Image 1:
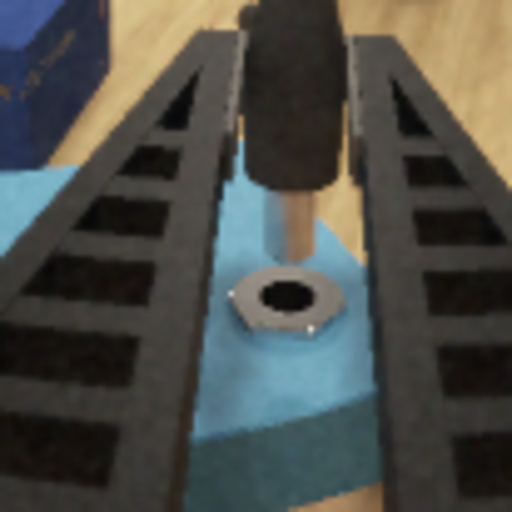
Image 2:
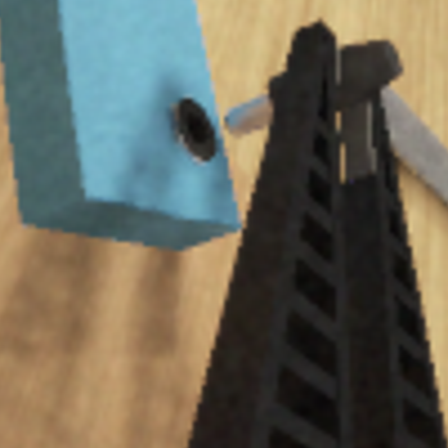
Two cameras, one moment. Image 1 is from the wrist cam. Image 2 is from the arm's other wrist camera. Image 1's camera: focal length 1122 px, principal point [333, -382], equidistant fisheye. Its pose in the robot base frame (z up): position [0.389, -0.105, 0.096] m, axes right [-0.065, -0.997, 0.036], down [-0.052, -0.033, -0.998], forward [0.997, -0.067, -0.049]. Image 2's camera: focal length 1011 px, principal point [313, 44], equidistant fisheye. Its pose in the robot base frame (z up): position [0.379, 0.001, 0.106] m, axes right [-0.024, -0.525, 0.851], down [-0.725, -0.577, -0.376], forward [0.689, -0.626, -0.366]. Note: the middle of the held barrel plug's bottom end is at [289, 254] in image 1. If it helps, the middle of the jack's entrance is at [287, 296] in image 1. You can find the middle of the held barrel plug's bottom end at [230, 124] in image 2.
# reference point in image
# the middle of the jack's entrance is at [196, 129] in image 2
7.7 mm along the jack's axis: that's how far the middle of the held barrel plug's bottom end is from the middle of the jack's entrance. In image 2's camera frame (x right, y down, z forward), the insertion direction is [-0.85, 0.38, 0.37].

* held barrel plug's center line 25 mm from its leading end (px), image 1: [296, 47]
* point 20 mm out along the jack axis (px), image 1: [291, 146]
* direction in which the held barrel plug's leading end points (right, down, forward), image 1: [-0.04, 1.00, 0.05]
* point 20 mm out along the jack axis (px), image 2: [289, 89]
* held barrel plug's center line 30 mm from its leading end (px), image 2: [380, 62]
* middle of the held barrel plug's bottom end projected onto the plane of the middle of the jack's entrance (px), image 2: [195, 139]
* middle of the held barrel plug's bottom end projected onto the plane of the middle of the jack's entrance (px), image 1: [287, 309]

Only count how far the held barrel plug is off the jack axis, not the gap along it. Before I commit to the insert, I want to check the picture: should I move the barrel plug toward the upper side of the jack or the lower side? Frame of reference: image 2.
Move it toward the upper side in the picture.

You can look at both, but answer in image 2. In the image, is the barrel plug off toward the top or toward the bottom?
Bottom

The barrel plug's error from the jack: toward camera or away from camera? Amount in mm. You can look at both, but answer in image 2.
Toward camera, 1.7 mm.

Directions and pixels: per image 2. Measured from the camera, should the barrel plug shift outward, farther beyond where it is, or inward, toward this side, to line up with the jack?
Outward
